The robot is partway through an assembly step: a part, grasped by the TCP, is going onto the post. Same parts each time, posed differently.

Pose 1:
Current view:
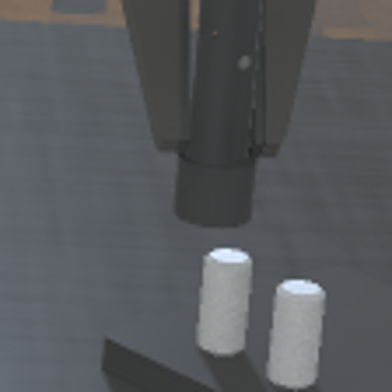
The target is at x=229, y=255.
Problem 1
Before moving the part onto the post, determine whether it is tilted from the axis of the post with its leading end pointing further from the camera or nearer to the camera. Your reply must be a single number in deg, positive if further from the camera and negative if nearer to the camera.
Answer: 0

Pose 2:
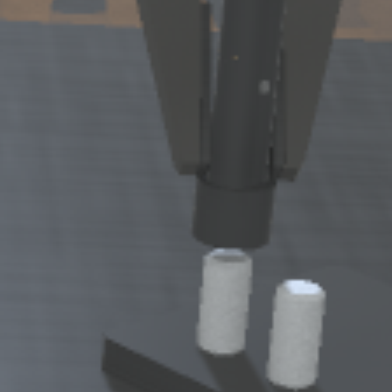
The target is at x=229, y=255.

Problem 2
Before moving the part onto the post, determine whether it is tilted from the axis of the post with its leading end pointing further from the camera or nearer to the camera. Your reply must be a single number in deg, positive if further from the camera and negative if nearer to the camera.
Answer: 0

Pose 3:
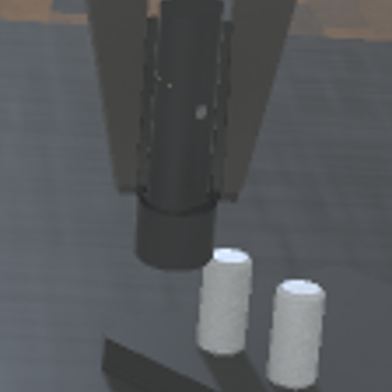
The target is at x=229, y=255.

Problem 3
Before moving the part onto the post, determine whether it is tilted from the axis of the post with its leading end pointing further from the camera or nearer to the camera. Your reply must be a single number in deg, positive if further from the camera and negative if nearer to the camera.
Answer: 8

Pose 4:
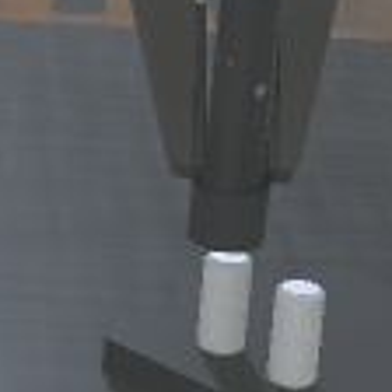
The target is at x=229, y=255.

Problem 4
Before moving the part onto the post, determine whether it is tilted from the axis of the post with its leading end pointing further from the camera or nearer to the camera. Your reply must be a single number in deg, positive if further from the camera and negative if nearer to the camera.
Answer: 3
